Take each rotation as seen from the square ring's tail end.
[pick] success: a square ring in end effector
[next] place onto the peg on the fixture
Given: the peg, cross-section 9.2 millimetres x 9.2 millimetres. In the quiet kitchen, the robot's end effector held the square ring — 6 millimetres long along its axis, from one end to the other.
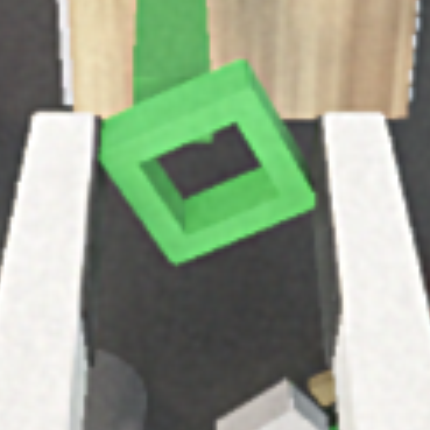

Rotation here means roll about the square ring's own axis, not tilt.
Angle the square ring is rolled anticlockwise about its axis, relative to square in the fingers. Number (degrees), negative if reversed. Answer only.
26
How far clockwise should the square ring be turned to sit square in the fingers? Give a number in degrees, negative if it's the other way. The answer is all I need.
26
